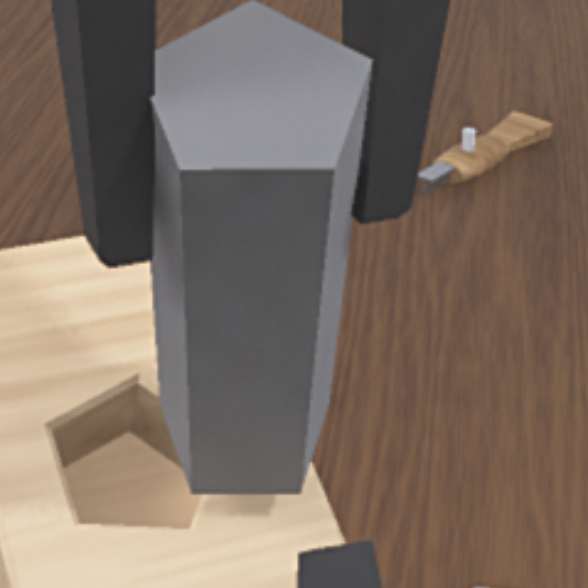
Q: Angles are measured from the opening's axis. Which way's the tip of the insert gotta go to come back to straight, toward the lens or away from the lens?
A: Toward
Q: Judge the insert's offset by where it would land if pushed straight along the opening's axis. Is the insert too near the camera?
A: No
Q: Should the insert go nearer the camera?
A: Yes
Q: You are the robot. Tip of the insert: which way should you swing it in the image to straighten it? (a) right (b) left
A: b
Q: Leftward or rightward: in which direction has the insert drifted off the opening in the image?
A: Rightward
